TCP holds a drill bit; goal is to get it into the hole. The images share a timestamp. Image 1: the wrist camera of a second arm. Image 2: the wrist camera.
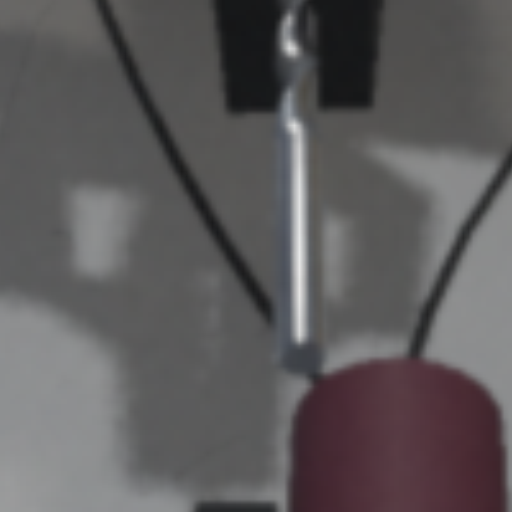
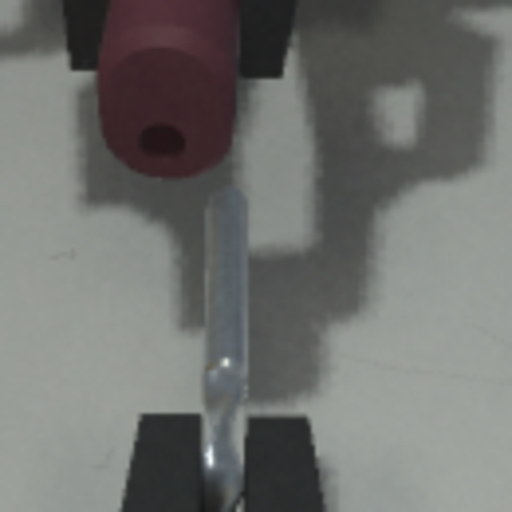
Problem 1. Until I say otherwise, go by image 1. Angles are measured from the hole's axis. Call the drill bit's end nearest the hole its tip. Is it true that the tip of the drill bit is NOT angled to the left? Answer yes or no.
yes
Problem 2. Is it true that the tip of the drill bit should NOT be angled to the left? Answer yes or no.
no
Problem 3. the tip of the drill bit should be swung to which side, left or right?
left
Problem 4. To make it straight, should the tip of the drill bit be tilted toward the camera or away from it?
The tip should be tilted 3° toward the camera.
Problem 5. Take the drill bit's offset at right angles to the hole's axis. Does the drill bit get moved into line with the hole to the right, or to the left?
right
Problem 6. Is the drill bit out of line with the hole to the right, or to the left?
left
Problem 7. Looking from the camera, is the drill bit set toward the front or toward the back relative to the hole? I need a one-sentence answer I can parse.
It is set toward the front.
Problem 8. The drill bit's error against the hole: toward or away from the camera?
Toward
